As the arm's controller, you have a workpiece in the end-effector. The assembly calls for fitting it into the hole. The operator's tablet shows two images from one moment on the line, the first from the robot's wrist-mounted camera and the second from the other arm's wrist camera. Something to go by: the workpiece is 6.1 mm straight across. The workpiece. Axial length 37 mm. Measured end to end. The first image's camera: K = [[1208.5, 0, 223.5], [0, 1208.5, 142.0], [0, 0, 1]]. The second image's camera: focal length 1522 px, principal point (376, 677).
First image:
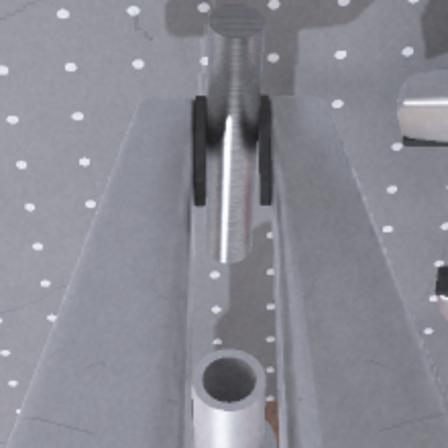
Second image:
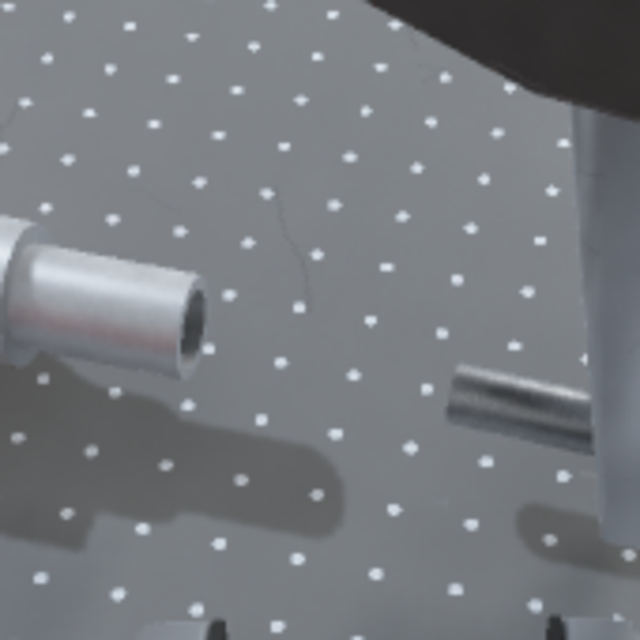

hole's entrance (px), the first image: (229, 379)
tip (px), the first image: (228, 245)
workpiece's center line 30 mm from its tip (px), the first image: (234, 67)
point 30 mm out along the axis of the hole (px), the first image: (229, 242)
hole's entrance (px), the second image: (193, 328)
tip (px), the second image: (453, 393)
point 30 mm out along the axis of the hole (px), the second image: (484, 385)
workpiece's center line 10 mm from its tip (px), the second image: (550, 415)
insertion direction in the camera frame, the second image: [-0.97, -0.21, 0.11]
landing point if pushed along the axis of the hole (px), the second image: (195, 342)
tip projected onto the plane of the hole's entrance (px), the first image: (228, 367)

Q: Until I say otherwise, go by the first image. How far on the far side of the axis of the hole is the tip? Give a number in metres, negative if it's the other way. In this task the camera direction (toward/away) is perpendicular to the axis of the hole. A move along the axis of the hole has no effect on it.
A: +0.002

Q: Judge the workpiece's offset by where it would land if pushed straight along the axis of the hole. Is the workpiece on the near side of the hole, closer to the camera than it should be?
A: No

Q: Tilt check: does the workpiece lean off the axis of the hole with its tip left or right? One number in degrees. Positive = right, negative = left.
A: -1

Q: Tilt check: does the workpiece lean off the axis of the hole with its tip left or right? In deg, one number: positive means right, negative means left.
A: -1

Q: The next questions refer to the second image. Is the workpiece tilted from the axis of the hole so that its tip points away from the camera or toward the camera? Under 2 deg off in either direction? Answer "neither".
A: neither
